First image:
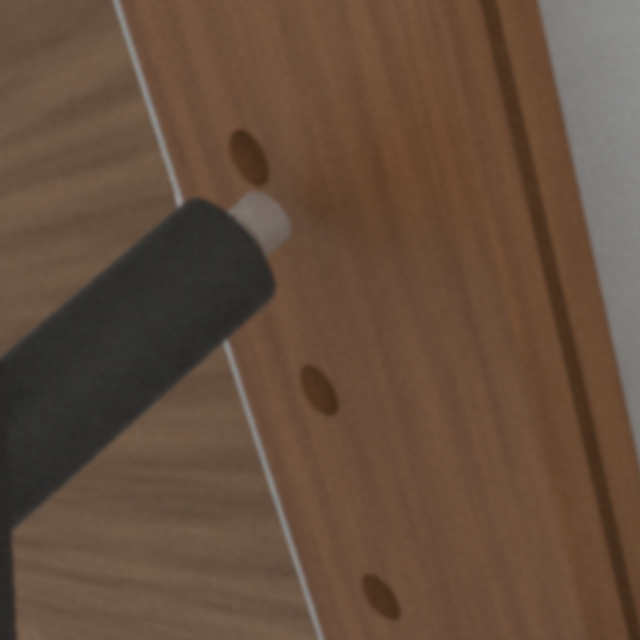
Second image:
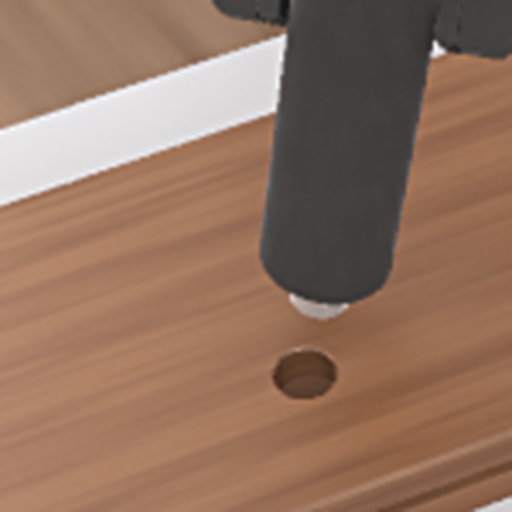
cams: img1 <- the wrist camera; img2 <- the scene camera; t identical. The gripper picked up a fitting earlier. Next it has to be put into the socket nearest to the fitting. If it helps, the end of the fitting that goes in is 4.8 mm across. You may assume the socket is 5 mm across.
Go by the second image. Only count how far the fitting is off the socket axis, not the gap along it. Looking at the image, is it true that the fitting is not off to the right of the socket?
No
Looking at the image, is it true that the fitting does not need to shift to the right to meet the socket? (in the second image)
Yes
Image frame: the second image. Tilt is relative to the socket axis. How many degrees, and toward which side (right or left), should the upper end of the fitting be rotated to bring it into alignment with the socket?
12° to the left
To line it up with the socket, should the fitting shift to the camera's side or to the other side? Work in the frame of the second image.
the camera's side
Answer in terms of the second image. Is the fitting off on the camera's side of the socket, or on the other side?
the other side
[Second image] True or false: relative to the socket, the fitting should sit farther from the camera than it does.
False
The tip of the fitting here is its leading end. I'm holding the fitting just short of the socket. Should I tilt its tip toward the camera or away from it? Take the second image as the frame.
Away from the camera.
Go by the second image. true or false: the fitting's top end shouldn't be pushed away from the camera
true
